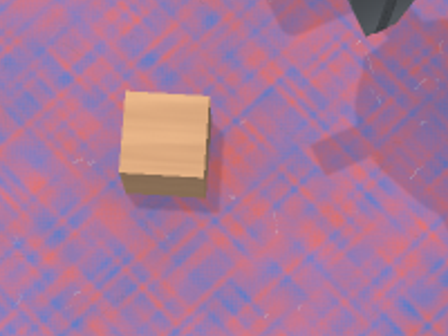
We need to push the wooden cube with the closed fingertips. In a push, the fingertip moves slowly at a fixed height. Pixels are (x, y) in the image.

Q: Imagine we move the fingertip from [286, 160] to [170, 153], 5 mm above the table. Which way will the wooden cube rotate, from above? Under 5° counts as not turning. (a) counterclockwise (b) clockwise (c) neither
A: c

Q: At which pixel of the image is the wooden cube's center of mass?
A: [166, 145]

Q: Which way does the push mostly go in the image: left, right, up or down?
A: left
